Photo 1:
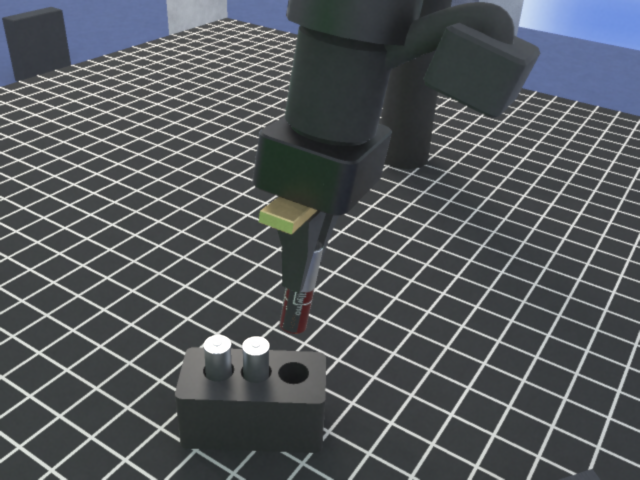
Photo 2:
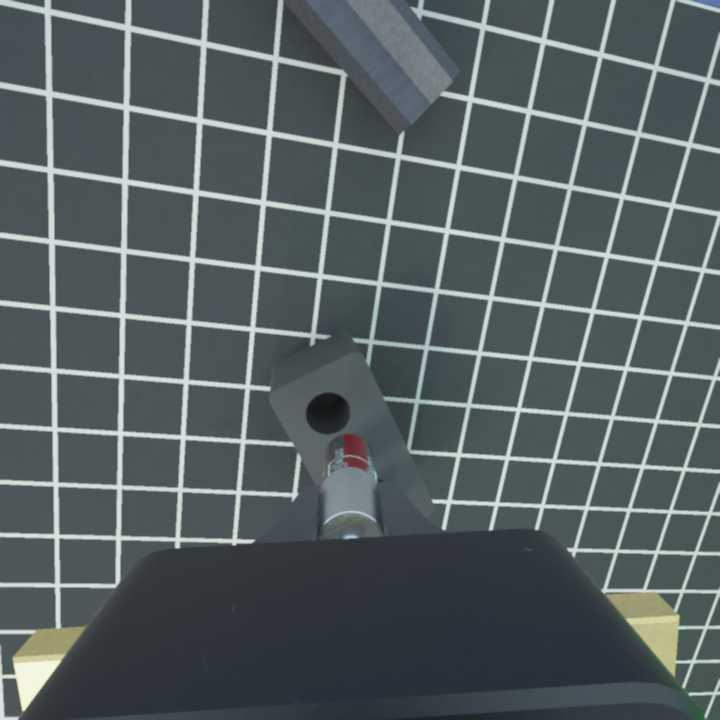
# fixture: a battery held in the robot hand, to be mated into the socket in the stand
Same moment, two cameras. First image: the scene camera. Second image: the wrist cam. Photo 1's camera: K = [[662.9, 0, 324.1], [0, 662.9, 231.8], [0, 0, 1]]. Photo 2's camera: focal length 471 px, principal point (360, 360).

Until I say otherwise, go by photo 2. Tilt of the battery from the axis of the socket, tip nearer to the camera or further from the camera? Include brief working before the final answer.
If it were straight, the battery would be seen about 27° from end-on
It's seen about 21° from end-on
Its rear end leans 27 - 21 = 6° nearer to the camera, so its tip points further from the camera
=> further
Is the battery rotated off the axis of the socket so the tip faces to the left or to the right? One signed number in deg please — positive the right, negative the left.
5
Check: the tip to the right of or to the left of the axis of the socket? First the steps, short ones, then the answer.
Tip at (348, 455), socket at (328, 413)
Gap along the axis ≈ 36.5 mm
Pushed straight in, it lands at (336, 412)
Its miss has a component of 8.0 px to the right
Scale that way ≈ 2.61 px/mm
Offset = 8.0 / 2.61 = 3.1 mm
=> right
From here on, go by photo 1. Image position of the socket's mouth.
(293, 372)
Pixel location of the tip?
(292, 325)
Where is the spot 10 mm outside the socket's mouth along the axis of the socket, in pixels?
(294, 359)
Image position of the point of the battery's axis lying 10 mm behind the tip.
(295, 310)
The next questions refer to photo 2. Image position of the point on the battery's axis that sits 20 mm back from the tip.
(348, 482)
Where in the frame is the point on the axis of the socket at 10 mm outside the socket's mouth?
(330, 423)
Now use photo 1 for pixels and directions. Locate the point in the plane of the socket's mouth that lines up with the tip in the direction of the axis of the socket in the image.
(291, 376)
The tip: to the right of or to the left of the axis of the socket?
left
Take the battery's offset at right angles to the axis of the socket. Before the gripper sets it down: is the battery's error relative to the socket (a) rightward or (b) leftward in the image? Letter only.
b
